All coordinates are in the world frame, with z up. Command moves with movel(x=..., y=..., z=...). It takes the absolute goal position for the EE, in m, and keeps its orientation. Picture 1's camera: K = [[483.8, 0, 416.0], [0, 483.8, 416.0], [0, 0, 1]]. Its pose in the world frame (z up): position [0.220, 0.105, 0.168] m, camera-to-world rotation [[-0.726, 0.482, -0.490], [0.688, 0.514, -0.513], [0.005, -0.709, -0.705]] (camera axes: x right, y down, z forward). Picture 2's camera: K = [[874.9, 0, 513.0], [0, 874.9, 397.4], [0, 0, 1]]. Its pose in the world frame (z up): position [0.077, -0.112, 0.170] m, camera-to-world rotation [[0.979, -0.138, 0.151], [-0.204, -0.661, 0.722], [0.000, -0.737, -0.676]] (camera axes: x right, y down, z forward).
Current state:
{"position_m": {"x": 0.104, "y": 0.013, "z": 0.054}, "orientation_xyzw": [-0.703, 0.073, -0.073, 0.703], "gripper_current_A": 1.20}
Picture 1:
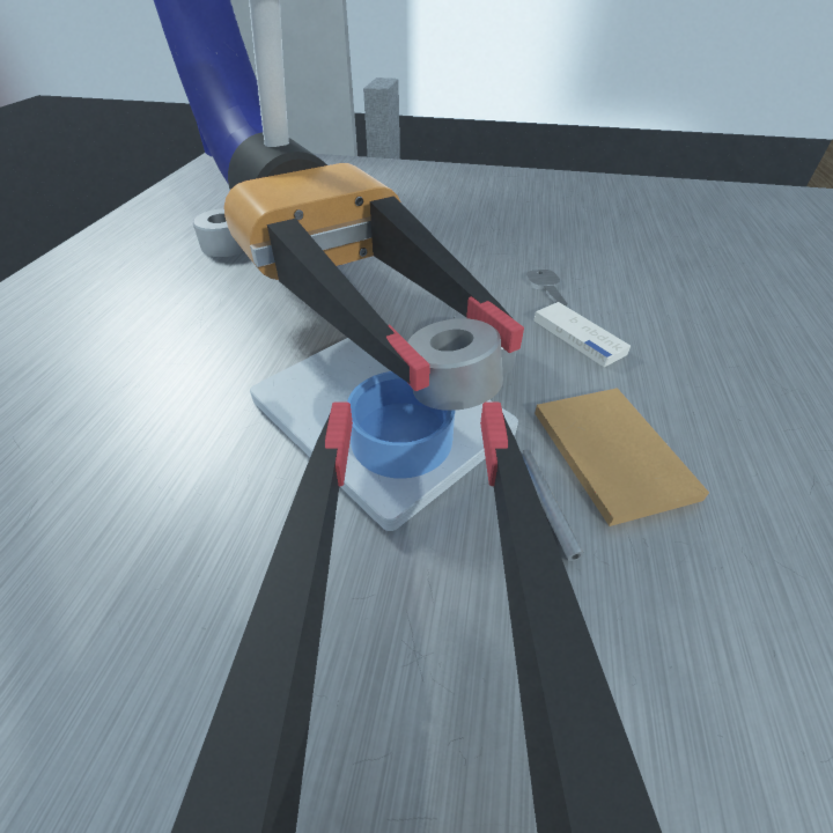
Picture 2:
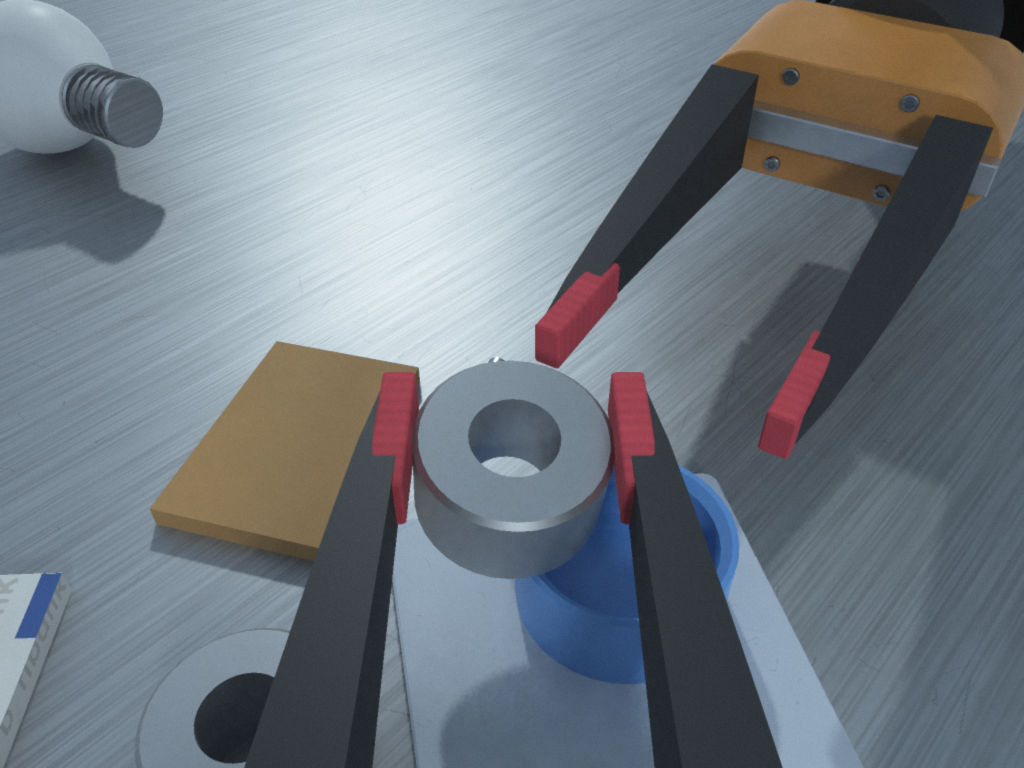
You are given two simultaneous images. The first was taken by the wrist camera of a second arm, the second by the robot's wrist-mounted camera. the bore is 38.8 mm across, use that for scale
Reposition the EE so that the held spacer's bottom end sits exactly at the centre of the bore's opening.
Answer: movel(x=0.127, y=0.003, z=0.048)
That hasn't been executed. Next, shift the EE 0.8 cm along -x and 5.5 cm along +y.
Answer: movel(x=0.096, y=0.068, z=0.054)
